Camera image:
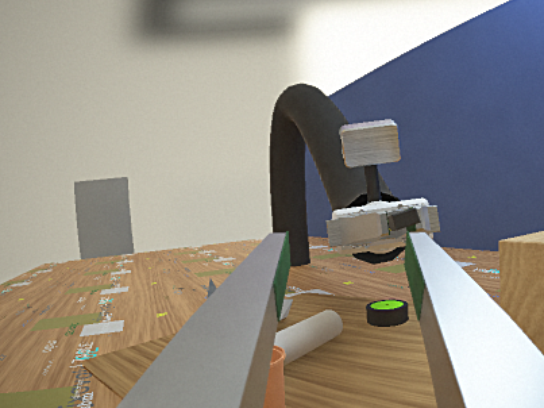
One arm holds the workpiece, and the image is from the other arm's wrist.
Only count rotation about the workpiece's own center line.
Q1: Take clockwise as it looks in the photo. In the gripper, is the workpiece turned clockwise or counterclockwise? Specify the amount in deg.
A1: counterclockwise, 10 degrees

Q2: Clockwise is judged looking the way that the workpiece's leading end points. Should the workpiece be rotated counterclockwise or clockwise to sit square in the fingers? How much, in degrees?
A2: counterclockwise, 10 degrees

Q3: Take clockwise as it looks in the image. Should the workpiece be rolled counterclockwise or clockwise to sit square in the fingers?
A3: clockwise
